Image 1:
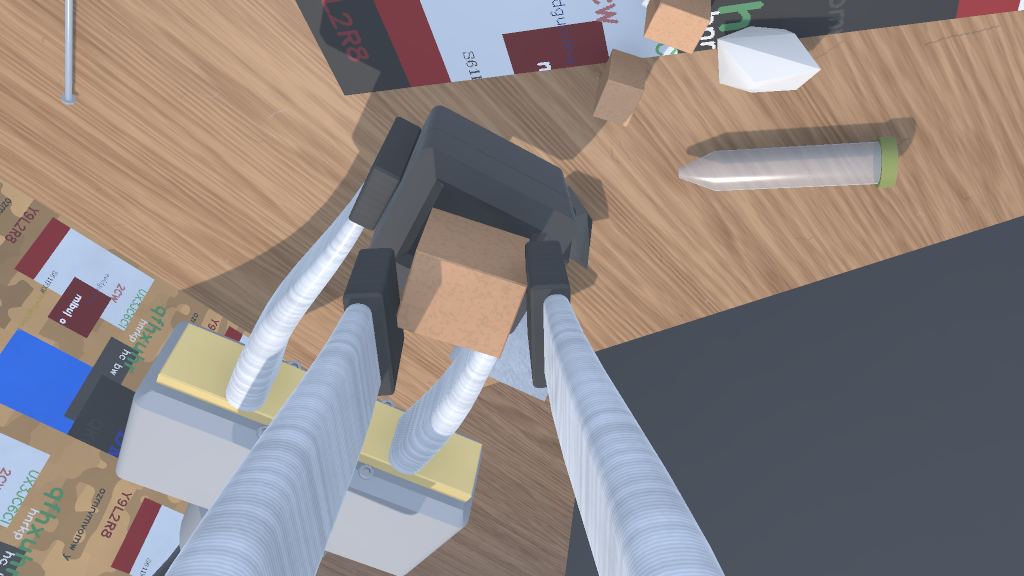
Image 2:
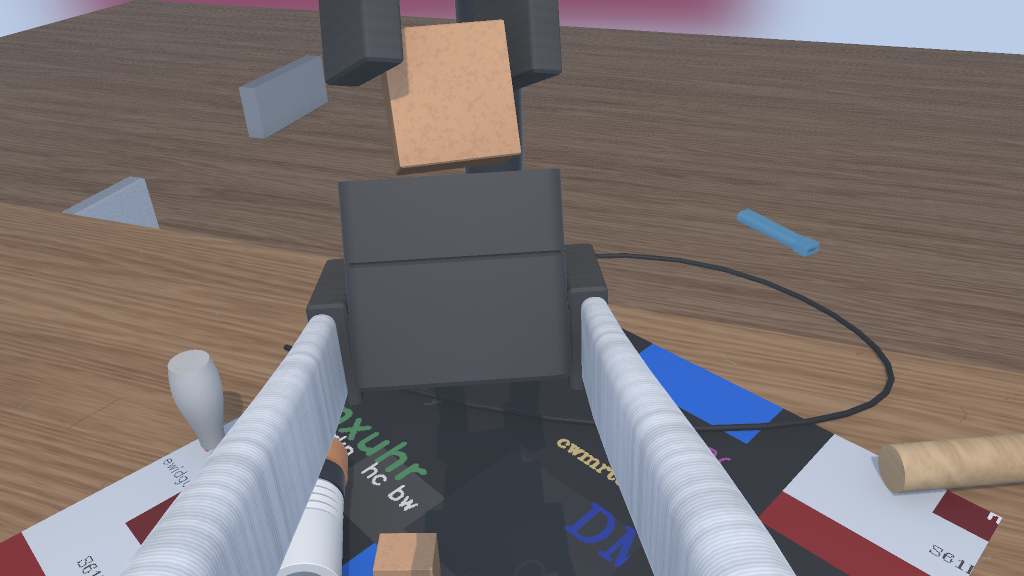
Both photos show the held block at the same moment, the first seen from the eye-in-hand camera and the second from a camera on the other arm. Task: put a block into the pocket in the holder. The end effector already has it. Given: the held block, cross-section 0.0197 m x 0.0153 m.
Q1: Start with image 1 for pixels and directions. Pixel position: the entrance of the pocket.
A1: (469, 247)

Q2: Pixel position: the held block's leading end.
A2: (470, 257)

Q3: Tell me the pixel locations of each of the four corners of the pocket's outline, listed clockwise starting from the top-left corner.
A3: (442, 191), (533, 237), (495, 299), (406, 257)

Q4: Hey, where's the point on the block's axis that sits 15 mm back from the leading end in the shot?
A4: (462, 290)

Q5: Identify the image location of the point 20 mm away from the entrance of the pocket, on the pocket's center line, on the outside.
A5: (467, 294)

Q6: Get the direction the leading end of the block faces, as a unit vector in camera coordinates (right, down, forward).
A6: [0.03, -0.44, 0.90]

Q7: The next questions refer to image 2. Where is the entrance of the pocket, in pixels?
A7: (454, 180)

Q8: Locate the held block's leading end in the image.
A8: (455, 165)

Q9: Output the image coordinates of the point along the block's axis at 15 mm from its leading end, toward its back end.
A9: (443, 76)

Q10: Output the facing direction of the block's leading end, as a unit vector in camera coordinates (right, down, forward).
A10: [0.13, 0.99, 0.10]

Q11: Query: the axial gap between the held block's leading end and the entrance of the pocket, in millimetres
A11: 2

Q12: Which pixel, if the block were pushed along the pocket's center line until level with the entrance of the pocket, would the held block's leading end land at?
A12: (456, 180)

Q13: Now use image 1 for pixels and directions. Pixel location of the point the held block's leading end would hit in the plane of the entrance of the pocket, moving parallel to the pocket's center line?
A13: (470, 251)

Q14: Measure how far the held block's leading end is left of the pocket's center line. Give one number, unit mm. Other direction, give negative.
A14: 0

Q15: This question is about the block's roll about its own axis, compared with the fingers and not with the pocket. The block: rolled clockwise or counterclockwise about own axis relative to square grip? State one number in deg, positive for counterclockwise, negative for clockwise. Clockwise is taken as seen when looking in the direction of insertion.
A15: -20

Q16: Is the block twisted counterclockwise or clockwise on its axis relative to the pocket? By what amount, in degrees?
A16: 11 degrees counterclockwise

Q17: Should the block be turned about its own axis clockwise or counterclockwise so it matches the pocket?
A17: clockwise

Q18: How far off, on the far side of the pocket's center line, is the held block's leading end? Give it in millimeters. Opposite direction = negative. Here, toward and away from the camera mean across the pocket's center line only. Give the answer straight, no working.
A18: +1

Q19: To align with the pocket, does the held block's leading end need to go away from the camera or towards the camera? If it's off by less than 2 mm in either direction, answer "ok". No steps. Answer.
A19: ok

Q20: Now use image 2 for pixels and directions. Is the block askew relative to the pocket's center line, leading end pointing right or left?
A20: right
